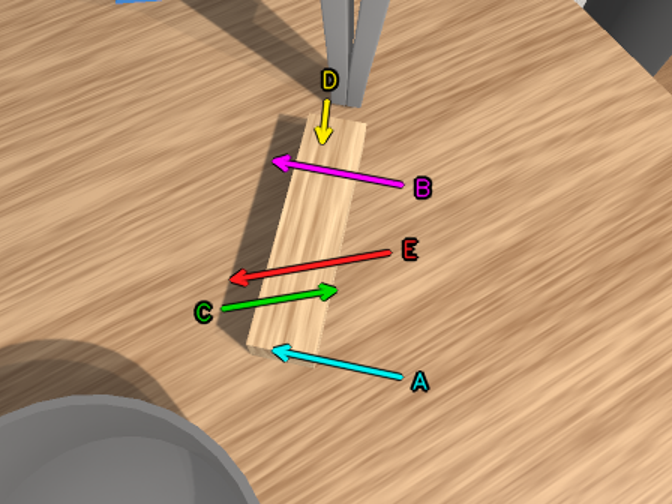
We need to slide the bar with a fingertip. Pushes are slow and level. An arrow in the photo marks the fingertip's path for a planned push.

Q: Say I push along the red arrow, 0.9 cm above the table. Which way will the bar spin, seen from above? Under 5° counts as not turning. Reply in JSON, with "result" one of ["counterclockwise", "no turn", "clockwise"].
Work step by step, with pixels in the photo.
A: The push goes from (388, 252) to (232, 279).
In the photo, it goes mostly left.
The center of mass is at (311, 234).
The push's line passes below the center of mass.
Pushing left, below the center of mass, turns it clockwise.
Answer: {"result": "clockwise"}
